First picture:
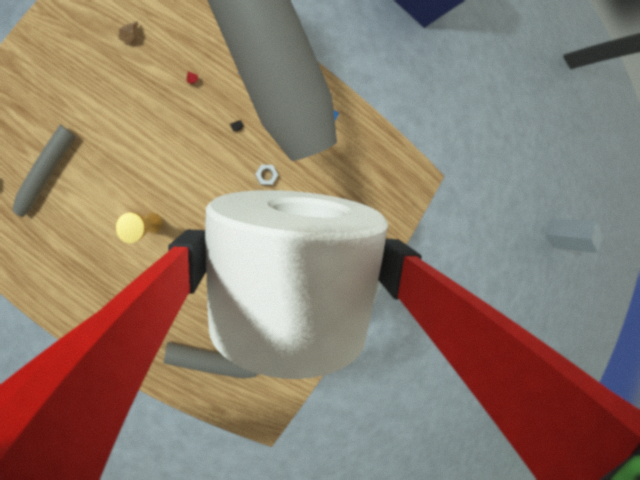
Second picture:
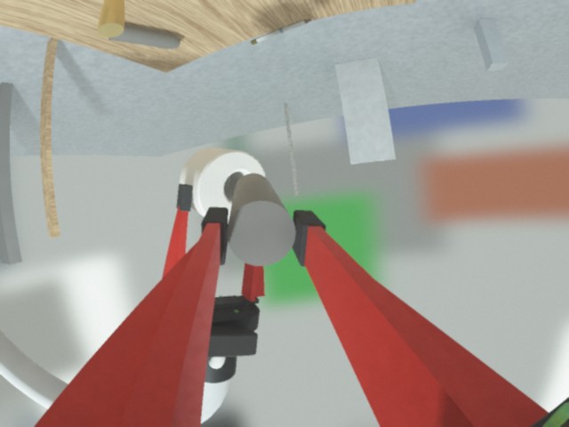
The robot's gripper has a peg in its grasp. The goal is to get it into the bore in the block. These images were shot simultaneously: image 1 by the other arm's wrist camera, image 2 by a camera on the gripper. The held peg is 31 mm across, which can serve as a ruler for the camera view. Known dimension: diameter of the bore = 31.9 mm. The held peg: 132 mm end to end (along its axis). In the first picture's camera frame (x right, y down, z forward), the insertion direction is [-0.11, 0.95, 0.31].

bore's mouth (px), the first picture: x=309, y=206
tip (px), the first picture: x=313, y=150
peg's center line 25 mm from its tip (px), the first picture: x=290, y=96
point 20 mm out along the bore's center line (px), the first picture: x=314, y=159
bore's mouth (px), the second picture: x=239, y=187
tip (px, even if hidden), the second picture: x=252, y=188
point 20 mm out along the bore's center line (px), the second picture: x=250, y=191
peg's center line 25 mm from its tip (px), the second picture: x=253, y=192
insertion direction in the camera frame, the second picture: [-0.60, -0.24, 0.77]
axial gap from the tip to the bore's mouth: 23.3 mm
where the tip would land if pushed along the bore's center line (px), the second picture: x=240, y=184
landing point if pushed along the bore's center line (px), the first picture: x=308, y=204
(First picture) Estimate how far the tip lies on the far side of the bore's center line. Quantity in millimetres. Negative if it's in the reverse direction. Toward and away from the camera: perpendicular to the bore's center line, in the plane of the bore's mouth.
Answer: 3.5
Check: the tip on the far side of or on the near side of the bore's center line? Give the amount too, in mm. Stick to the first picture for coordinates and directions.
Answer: 3.5 mm to the far side
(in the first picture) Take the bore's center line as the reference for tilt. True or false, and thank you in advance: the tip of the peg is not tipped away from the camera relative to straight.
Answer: False
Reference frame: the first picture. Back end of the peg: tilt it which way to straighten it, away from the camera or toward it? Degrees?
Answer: Away from the camera, 7°
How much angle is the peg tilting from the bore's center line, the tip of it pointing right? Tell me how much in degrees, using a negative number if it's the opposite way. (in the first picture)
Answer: 28
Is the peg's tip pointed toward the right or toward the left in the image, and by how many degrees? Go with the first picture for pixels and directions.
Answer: Toward the right, 28°
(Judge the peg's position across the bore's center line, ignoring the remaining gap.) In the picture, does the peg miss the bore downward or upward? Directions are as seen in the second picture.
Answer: It misses upward in the picture.
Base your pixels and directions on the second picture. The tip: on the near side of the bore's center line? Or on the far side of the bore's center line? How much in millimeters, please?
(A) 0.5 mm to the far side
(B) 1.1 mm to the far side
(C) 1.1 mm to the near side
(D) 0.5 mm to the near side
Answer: C
